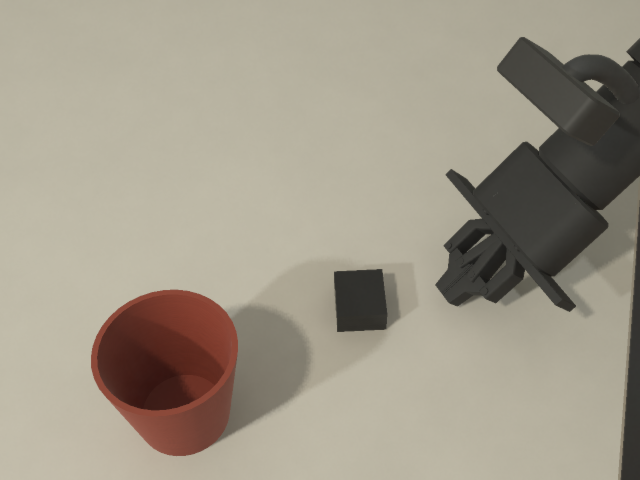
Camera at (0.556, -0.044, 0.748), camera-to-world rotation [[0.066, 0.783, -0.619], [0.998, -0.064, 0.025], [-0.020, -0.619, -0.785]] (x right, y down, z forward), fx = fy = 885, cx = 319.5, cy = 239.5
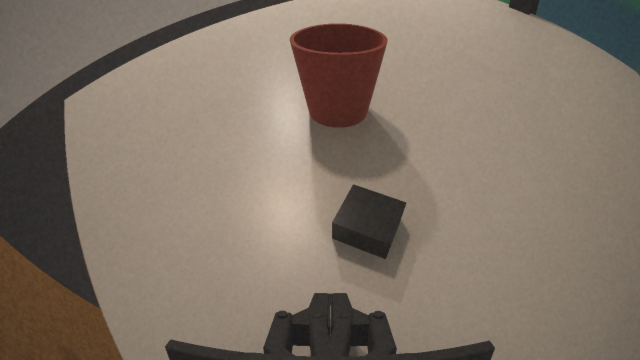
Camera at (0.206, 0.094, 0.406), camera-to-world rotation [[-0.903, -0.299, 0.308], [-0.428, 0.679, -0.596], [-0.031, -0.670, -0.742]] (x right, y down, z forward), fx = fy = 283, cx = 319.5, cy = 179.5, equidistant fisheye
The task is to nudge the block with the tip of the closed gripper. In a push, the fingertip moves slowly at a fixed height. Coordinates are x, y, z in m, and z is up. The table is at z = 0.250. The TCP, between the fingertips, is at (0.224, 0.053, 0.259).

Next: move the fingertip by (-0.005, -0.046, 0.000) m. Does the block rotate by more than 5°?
Yes.

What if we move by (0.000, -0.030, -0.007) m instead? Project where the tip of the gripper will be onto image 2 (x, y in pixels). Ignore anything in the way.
(351, 262)

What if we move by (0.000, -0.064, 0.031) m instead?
(377, 181)

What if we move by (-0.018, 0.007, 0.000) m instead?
(355, 328)

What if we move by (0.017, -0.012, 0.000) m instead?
(310, 273)
